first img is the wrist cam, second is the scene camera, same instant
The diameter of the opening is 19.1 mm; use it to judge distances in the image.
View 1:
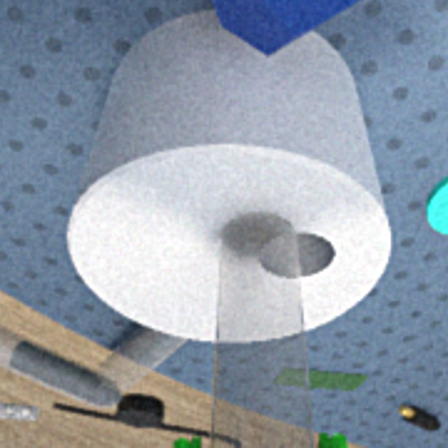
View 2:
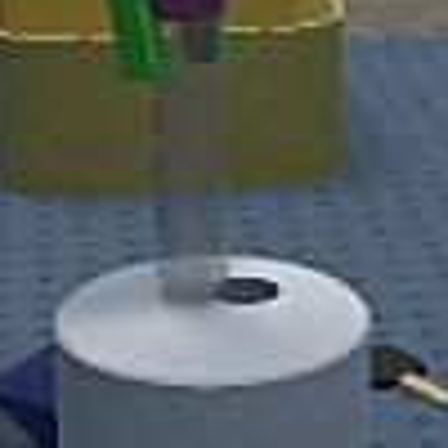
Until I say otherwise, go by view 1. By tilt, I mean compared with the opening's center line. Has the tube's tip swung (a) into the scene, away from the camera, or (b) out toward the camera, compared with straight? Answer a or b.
a
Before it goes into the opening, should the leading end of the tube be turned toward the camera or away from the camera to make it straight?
toward
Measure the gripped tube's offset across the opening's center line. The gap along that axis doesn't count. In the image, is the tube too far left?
Yes
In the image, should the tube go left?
No
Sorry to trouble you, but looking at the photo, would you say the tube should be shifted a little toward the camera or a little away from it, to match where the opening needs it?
away
